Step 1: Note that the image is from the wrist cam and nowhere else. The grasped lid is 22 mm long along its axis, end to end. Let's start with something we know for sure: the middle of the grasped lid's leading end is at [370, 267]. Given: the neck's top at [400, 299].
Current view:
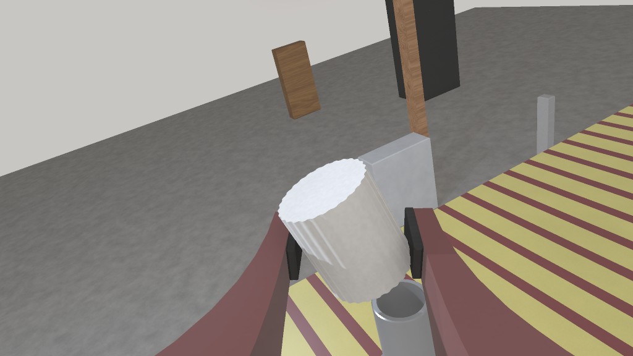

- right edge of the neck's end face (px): [430, 294]
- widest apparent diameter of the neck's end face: 60 px
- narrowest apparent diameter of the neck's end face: 43 px
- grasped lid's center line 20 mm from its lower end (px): [325, 195]
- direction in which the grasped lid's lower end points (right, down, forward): [0.49, 0.78, 0.39]
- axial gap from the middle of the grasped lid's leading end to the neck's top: 11.1 mm
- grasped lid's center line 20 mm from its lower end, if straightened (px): [352, 187]
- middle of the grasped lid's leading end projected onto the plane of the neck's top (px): [378, 304]
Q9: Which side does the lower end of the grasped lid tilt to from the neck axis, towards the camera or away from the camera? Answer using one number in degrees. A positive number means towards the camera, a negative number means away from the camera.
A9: 1
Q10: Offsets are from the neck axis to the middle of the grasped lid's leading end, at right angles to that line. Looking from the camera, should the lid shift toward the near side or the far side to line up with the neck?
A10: Far side
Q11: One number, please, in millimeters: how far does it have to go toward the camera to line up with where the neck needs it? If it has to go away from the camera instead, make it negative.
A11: -0.6 mm
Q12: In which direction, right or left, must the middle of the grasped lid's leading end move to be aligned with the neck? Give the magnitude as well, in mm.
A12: right, 5.1 mm
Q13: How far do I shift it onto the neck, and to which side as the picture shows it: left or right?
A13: 5.1 mm to the right
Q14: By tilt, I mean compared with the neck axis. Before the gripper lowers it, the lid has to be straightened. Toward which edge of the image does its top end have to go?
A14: Right
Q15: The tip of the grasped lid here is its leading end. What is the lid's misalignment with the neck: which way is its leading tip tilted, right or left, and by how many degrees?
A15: Right, 16 degrees
